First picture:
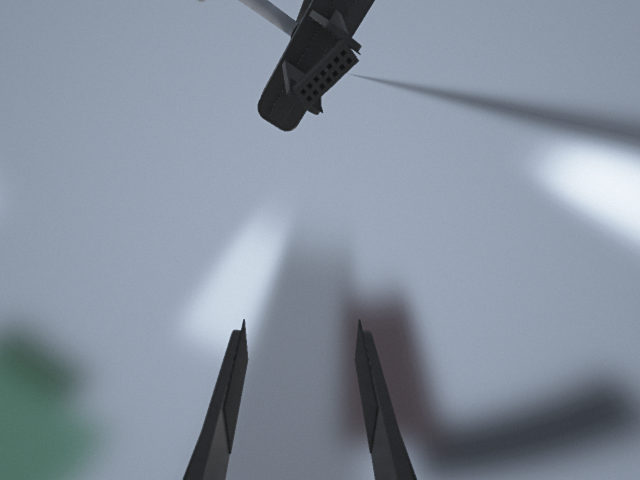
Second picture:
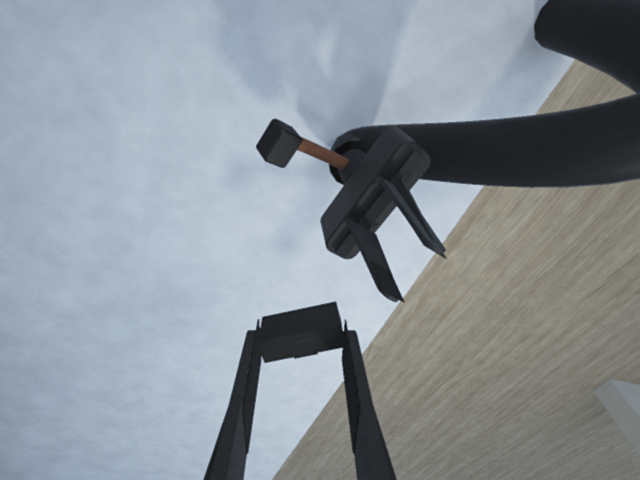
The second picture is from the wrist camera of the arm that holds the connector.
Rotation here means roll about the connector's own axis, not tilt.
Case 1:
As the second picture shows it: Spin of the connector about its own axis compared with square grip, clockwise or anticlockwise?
anticlockwise
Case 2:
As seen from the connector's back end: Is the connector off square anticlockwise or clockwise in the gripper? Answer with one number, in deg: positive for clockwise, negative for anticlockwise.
-15.1
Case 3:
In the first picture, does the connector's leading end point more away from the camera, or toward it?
toward
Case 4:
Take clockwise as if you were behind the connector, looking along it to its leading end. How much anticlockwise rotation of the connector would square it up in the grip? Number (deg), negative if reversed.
-15.1
